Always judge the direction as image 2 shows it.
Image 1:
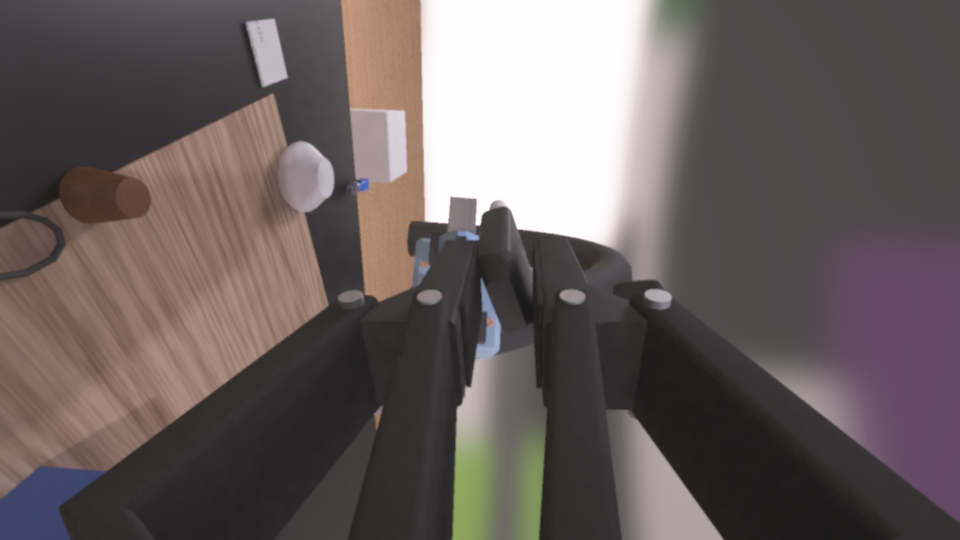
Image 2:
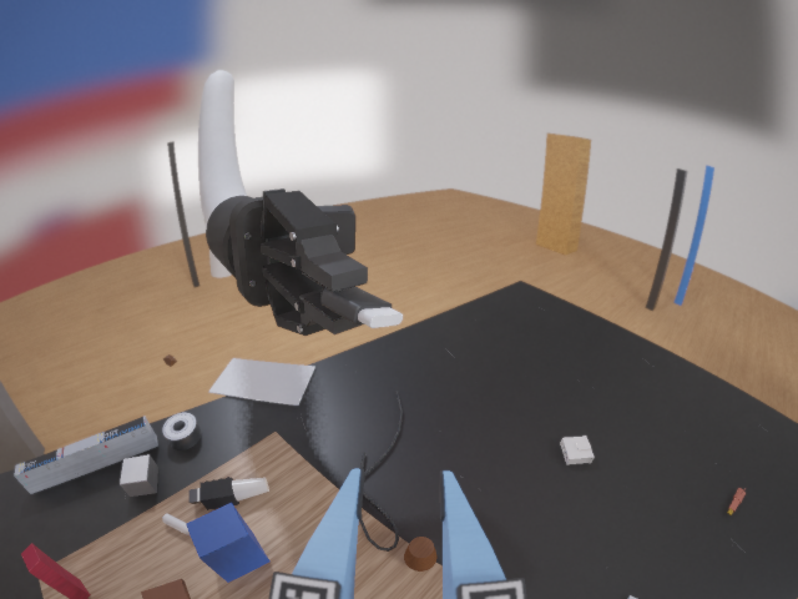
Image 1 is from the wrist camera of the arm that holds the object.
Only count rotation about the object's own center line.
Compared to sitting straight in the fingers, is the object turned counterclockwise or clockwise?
Clockwise

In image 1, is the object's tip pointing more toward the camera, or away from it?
Away

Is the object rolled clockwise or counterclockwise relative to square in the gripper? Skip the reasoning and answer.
Clockwise
